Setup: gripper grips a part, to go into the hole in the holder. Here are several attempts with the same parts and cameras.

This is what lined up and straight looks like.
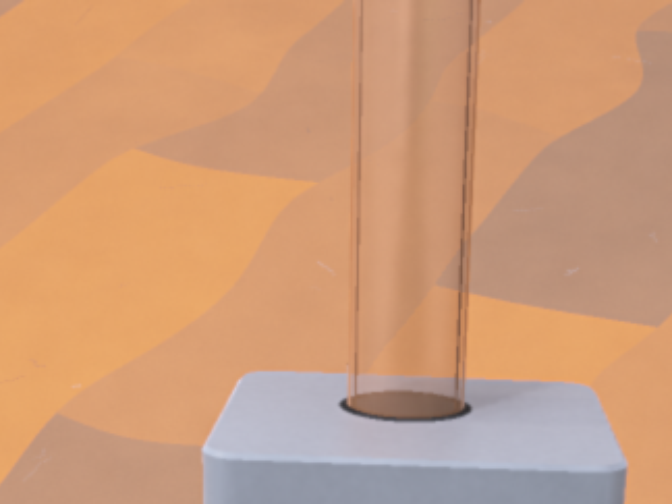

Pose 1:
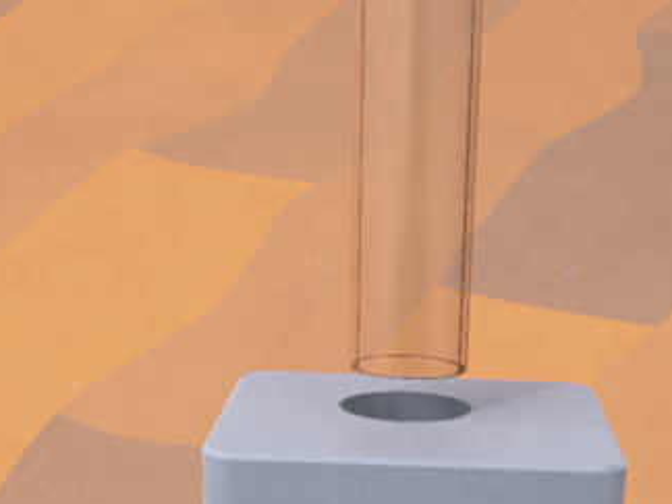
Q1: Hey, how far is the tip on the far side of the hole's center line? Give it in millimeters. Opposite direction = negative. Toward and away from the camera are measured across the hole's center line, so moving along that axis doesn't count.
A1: -0.5
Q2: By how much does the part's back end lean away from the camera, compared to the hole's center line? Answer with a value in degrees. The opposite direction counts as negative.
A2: 0
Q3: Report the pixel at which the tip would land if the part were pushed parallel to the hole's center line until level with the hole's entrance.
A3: [407, 407]

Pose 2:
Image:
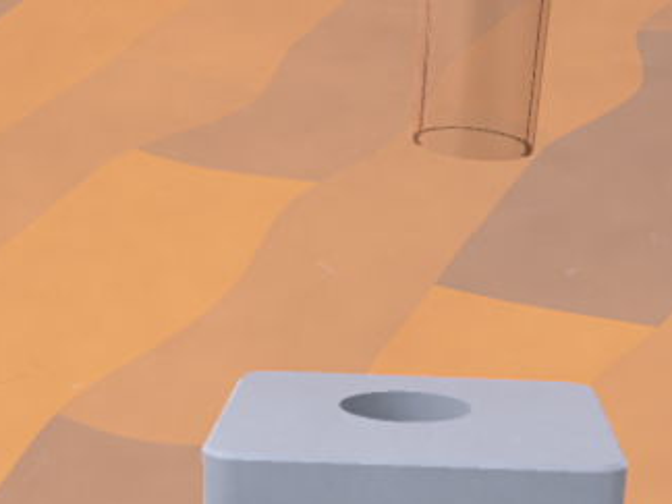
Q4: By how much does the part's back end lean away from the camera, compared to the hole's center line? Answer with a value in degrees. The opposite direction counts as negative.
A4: -10
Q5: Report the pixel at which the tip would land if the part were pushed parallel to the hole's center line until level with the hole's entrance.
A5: [462, 408]

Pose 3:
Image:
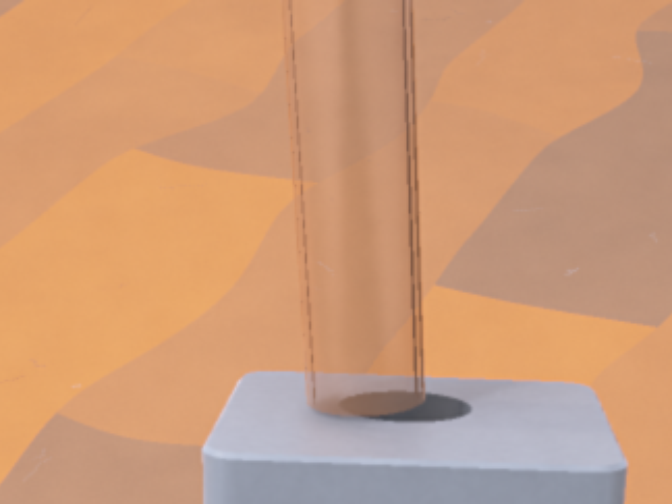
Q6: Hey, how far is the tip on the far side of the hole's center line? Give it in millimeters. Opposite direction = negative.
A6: -1.2
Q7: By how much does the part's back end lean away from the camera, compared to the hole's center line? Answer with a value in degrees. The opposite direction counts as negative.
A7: -4
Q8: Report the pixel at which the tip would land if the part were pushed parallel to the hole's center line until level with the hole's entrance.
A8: [365, 408]

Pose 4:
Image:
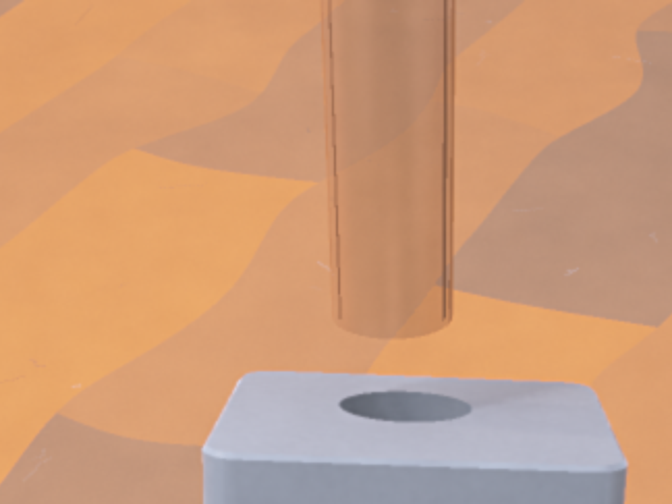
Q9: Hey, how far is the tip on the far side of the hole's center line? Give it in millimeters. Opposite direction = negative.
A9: -1.5
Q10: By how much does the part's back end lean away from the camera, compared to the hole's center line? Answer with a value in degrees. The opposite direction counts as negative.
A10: -13
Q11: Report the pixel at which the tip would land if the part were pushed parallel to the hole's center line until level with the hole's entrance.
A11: [390, 410]

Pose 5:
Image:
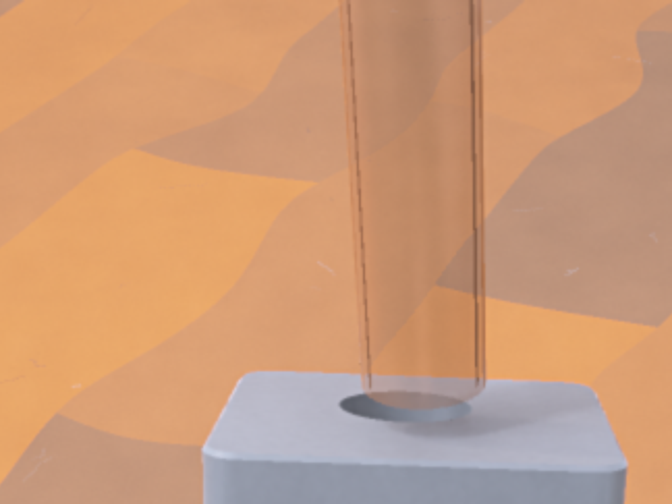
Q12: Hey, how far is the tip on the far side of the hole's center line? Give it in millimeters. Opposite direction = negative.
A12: -6.2
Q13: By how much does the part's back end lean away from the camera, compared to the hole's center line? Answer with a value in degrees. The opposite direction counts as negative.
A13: -13
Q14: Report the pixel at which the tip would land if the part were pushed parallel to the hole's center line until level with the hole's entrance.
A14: [422, 428]

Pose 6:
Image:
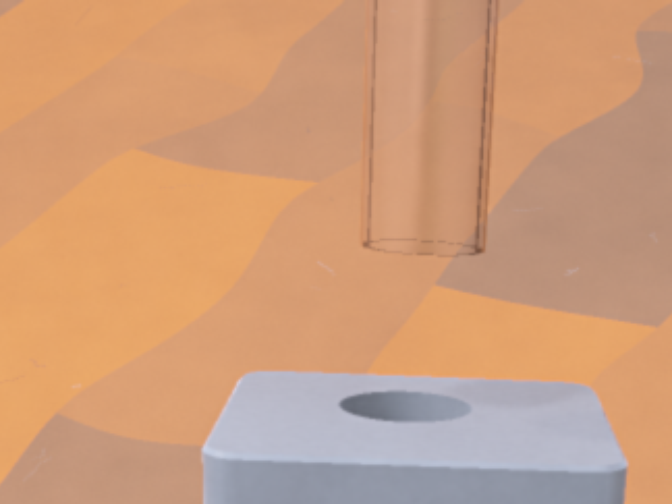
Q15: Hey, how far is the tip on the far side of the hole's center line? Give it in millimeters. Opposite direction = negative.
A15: -4.2
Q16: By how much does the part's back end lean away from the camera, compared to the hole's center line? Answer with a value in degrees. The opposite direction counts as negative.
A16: 1
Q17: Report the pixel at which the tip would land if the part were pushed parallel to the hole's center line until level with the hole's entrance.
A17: [417, 421]

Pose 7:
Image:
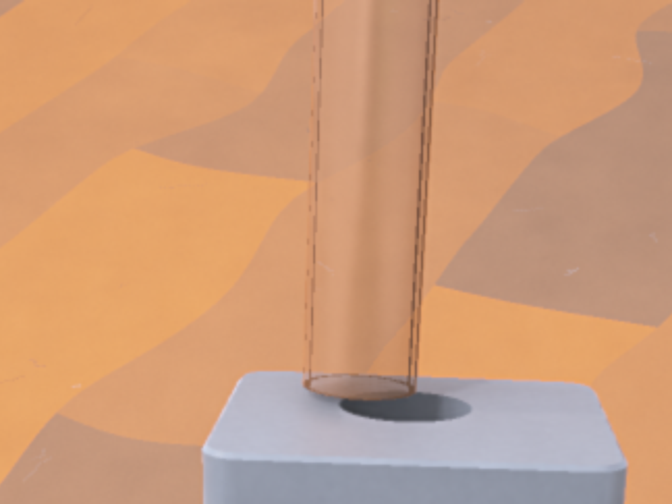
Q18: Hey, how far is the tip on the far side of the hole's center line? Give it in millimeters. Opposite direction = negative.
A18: 2.7
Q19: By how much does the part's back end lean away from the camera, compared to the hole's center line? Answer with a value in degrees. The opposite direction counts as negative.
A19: 0
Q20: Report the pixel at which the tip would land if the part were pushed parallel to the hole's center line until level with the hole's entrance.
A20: [359, 395]
